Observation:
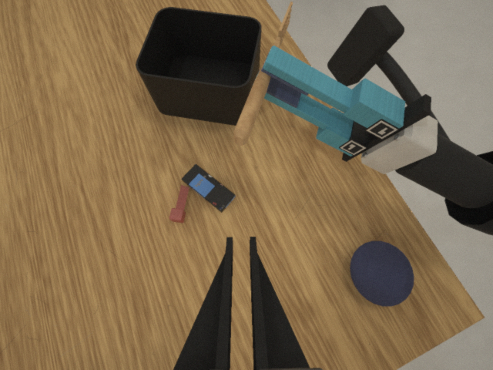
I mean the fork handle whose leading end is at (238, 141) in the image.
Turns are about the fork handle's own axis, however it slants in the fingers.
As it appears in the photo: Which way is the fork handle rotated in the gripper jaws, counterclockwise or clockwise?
Counterclockwise
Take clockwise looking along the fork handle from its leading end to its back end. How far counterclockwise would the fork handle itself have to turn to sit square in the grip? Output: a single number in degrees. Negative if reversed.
-18
